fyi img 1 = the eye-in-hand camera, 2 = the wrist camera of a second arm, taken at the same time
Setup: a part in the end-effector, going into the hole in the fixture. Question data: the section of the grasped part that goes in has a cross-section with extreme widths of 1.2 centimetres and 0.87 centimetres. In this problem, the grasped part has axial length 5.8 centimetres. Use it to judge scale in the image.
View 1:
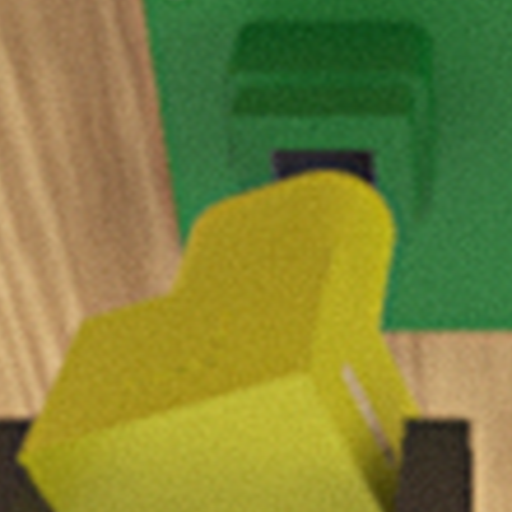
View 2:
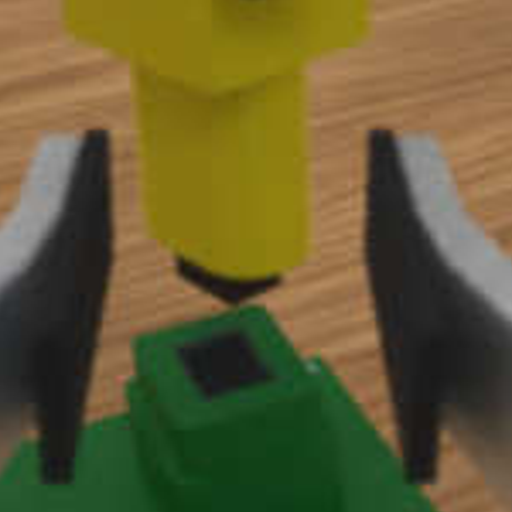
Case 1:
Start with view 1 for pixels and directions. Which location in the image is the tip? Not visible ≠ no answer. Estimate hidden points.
(298, 211)

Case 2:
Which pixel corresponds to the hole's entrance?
(324, 182)

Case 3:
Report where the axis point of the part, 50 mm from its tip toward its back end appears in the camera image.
(231, 459)

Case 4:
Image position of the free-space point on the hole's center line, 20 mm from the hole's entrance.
(310, 269)

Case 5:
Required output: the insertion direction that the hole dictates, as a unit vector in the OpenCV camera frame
[0.00, -0.65, 0.76]

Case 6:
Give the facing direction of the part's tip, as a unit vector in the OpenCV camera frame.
[0.03, -0.60, 0.80]

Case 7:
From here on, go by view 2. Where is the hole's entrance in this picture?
(222, 362)

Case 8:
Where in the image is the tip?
(229, 281)

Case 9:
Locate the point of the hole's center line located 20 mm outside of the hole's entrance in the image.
(207, 238)

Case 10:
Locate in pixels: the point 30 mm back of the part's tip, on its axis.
(216, 73)

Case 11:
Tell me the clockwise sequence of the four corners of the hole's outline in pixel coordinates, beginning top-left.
(175, 347), (238, 329), (271, 377), (205, 397)

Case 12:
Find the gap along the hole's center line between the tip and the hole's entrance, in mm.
11.3 mm

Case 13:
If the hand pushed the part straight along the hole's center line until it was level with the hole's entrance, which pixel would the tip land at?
(236, 349)

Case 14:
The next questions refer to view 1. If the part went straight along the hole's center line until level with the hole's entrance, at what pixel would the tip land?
(307, 164)

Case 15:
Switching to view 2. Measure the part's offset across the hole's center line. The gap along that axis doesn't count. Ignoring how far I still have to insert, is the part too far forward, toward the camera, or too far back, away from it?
It's too far back.

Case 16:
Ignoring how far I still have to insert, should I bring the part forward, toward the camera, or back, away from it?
I should bring it forward.

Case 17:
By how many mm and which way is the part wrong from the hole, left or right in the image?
2.2 mm right

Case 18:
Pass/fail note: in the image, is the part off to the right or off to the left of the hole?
Off to the right

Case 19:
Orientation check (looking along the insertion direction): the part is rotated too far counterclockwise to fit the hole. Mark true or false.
True

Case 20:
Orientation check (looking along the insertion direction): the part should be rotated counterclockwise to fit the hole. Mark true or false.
False

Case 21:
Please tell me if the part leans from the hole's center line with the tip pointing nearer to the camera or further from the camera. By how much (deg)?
Nearer, 3°

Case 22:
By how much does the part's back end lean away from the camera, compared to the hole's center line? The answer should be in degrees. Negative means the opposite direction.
3

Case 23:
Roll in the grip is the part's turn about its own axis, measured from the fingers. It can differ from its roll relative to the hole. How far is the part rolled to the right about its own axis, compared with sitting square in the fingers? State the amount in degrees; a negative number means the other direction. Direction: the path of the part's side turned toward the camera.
20

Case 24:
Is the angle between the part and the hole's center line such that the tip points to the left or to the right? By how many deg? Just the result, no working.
Left, 3°
